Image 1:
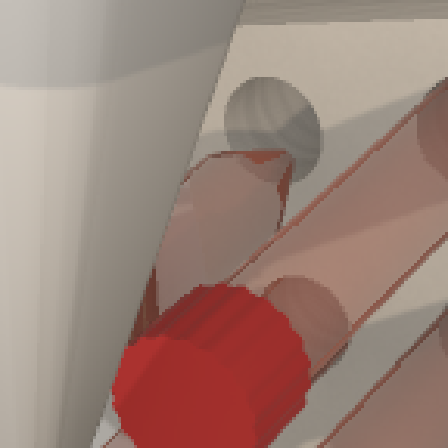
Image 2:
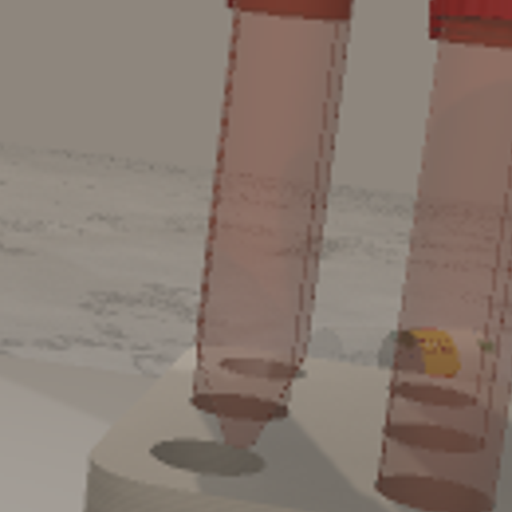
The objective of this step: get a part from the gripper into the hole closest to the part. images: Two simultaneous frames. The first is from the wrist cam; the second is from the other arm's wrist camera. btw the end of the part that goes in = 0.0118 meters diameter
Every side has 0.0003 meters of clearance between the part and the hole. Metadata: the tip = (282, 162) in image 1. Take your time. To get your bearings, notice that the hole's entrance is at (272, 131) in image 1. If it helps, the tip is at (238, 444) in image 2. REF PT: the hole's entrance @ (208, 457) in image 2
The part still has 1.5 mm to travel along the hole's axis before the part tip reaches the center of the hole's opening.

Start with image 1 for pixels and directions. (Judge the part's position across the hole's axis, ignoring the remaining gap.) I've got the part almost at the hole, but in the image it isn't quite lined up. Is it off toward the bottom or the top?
bottom
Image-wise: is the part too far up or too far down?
Too far down
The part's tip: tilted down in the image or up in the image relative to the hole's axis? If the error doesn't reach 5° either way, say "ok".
ok
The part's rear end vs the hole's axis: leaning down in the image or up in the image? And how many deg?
0°
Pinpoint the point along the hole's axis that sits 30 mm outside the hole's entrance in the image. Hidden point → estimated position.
(127, 254)
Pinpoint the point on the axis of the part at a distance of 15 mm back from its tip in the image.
(213, 222)
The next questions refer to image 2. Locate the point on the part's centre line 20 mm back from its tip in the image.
(261, 259)
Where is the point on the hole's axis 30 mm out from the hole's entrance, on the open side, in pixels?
(242, 176)
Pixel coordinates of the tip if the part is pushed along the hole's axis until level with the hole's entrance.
(237, 457)
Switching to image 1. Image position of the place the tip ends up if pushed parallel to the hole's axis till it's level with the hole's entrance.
(289, 156)
